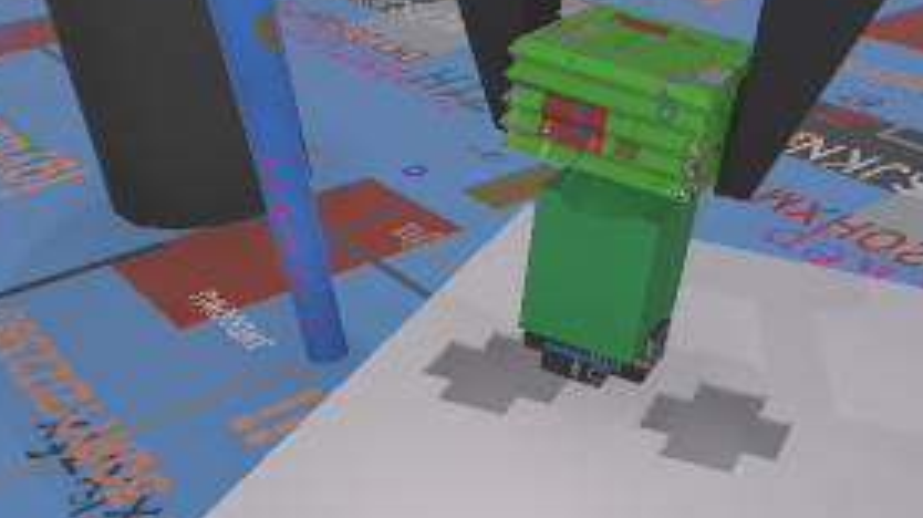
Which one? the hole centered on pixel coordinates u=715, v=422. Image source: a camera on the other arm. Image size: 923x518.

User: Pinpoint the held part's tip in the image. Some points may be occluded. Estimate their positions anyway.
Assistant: (593, 353)
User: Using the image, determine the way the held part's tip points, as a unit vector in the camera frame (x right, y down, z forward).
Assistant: [-0.19, 0.81, 0.55]
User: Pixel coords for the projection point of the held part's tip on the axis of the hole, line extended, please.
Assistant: (717, 412)
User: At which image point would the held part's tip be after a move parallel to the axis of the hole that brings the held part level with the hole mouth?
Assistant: (592, 363)
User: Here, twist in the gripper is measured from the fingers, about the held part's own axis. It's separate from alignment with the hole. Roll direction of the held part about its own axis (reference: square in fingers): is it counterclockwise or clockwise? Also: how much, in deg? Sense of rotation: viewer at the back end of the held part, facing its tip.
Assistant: Clockwise, 2 degrees
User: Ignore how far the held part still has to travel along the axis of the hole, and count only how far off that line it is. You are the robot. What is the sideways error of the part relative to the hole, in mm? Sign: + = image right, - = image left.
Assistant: -31 mm
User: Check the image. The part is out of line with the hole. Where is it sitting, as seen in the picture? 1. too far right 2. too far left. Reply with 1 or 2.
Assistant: 2
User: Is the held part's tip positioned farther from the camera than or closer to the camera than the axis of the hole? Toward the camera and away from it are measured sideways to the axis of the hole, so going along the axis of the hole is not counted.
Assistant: Farther
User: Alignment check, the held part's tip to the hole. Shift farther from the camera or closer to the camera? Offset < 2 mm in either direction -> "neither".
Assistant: Closer
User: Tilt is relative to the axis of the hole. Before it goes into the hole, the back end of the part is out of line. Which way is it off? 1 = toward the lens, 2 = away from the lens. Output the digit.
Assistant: 2
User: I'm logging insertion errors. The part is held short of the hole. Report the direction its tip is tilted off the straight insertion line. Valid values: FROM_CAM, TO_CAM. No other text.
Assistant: TO_CAM
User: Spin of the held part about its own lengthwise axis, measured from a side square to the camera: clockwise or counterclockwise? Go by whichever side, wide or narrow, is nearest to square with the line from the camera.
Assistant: Clockwise
